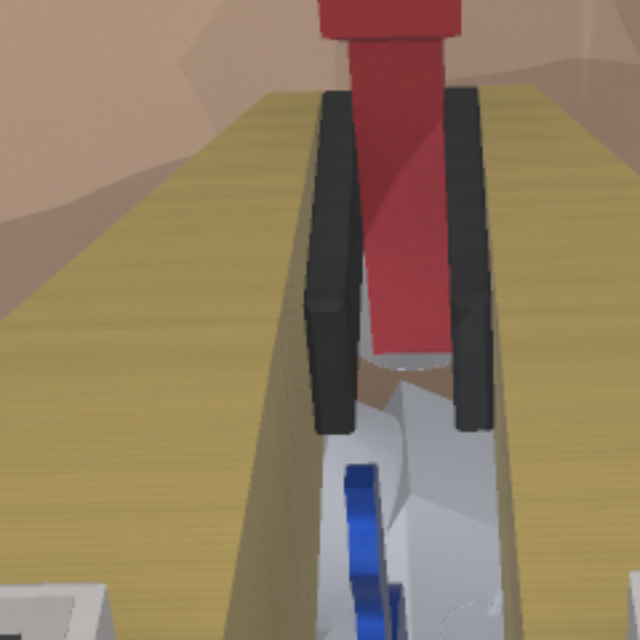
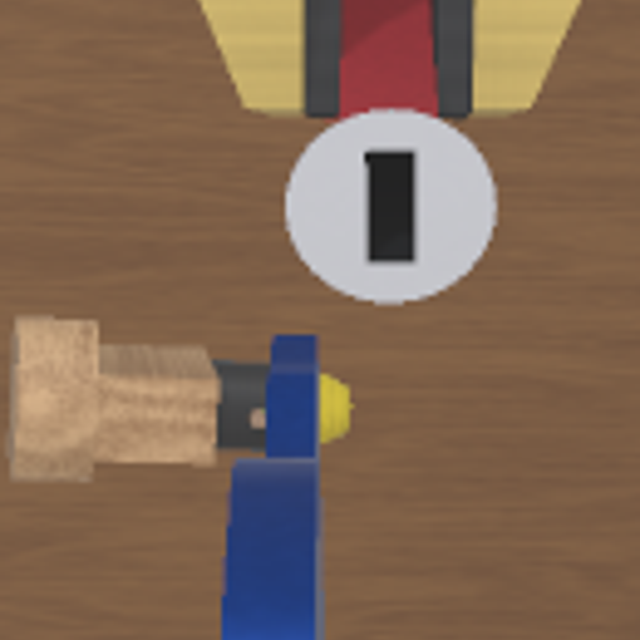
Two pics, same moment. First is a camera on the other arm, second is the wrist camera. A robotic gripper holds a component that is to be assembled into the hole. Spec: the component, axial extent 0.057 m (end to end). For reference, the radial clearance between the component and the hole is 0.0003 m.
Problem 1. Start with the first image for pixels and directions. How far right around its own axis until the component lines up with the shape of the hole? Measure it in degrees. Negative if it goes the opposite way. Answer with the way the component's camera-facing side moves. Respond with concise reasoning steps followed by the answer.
Across its leading end, its midline runs from (344, 476) to (374, 476)
Matched to the hole, that would run from (344, 476) to (374, 476)
So it's rolled about 0°
Answer: 0
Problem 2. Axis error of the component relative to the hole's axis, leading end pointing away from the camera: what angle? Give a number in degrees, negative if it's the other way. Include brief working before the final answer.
Leading end at (359, 476)
20 mm back along its center line: (372, 615)
If it were straight, that would be at (372, 617)
The difference has a component of 1.5 px farther from the camera
At about 10.24 px/mm, that's 1.5 / 10.24 = 0.1 mm
Its tail end leans asin(0.1 / 20) = 0° that way
Answer: 0
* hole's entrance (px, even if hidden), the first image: (414, 303)
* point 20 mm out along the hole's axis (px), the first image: (424, 468)
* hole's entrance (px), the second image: (390, 207)
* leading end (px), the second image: (295, 351)
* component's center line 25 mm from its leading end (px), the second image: (287, 591)
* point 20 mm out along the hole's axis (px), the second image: (396, 351)
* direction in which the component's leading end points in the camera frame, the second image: [0.01, -0.45, 0.89]
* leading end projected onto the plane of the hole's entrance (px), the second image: (300, 204)
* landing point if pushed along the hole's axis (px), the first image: (343, 307)
